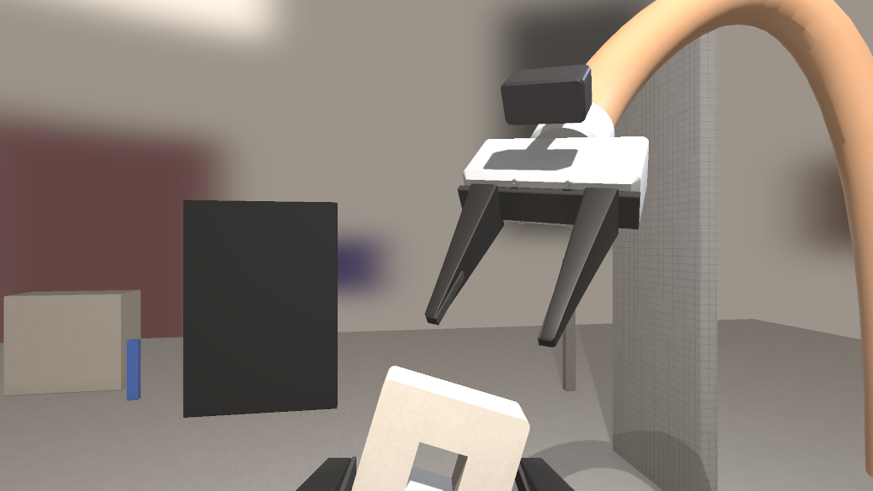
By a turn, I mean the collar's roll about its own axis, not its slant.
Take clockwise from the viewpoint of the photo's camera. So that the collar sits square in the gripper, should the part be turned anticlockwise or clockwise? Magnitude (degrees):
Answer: anticlockwise, 17°
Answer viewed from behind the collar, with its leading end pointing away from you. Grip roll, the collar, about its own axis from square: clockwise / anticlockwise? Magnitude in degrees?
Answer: clockwise, 17°
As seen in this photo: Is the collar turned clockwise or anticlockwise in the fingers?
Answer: clockwise
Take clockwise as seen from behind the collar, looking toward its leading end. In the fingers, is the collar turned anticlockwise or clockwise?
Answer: clockwise
